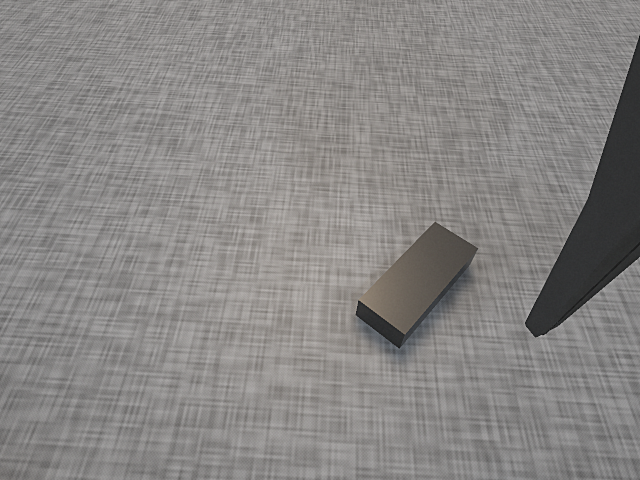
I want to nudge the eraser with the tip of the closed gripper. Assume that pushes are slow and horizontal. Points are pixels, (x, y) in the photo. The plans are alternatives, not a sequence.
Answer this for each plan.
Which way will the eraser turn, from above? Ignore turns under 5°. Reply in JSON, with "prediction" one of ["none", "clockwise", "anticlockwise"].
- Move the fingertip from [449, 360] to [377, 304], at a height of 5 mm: {"prediction": "clockwise"}
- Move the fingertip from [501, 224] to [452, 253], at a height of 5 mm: {"prediction": "none"}
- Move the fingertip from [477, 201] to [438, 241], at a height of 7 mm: {"prediction": "none"}
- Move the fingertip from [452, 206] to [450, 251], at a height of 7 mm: {"prediction": "clockwise"}
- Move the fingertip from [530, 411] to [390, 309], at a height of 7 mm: {"prediction": "clockwise"}
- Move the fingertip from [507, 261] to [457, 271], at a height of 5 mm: {"prediction": "anticlockwise"}
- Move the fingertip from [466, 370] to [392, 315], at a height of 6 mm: {"prediction": "clockwise"}
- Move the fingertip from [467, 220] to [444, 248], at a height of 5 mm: {"prediction": "none"}
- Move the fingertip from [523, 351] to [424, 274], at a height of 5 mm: {"prediction": "anticlockwise"}
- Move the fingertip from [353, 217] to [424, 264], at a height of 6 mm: {"prediction": "clockwise"}
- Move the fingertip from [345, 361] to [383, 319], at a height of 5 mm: {"prediction": "none"}
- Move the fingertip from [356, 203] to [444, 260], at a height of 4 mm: {"prediction": "clockwise"}
